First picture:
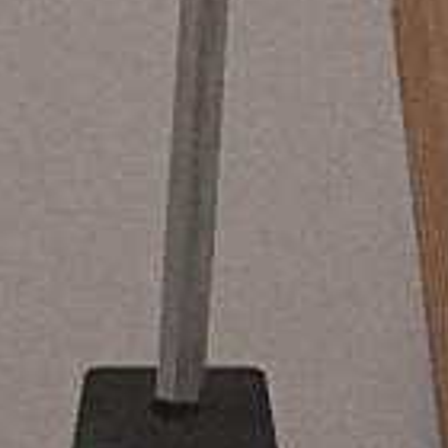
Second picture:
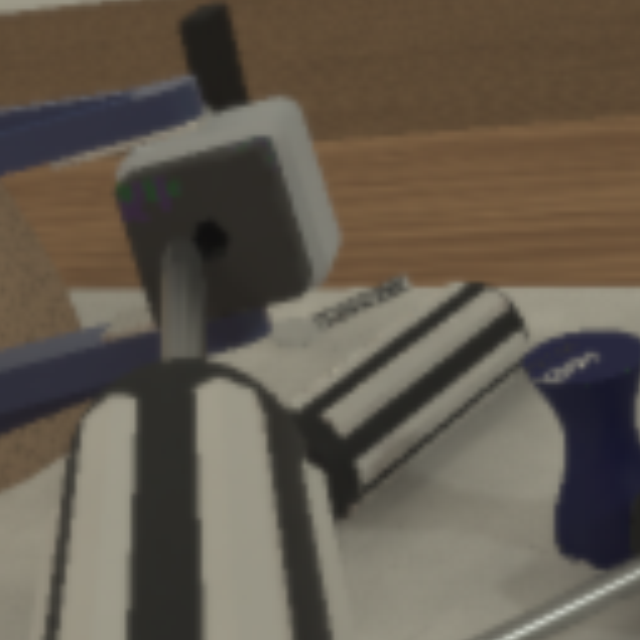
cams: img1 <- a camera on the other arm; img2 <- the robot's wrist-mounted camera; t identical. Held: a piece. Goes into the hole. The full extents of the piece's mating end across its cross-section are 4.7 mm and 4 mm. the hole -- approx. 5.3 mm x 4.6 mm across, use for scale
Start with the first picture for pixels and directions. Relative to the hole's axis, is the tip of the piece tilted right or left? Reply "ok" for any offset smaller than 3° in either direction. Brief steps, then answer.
Tip at (179,399)
30 mm back along its center line: (200,69)
If it were straight, that would be at (179,74)
The difference has a component of 21.0 px right
At about 10.73 px/mm, that's 21.0 / 10.73 = 2.0 mm
Its back end leans asin(2.0 / 30) = 4° that way, so its tip points left
Answer: Left
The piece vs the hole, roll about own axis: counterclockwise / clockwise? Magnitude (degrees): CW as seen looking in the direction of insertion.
Can't tell exactly from this view: probably between 30° clockwise and 0°. A closer look or another angle would help.
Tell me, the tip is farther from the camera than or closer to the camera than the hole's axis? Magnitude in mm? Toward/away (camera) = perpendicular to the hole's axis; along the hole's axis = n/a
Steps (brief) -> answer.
The first picture: tip at (179,399), hole at (174,408)
The second picture: tip at (181,256), hole at (208,240)
Let g be the gap along the axis, d the offset away from the first picture's camera, and s the offset to the right in the first picture
s ≈ 0.5 mm
In the first picture it looks 0.8 mm out along the axis: 0.9 g + 0.43 d = 0.8
In the second picture it looks 3.2 mm out along the axis: 0.32 g - 0.72 d + 0.61 s = 3.2
Solving: g = 2.3 mm, d = -3.0 mm
Answer: Closer, 3.0 mm
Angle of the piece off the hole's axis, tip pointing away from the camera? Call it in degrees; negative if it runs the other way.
-11
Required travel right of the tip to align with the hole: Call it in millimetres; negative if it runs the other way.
-0.5
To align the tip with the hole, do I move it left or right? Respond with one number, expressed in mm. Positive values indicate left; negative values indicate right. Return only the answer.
0.5
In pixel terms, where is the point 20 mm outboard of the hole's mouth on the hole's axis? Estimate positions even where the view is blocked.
(174,198)
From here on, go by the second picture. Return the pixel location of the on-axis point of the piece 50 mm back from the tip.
(185,416)
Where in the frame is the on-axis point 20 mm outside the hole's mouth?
(175,291)
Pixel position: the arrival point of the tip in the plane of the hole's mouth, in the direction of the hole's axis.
(185,250)
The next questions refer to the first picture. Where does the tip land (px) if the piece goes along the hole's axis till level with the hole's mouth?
(179,424)
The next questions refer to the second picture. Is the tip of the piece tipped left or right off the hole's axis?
Left
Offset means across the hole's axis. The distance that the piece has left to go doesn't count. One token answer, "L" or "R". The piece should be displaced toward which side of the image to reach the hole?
R
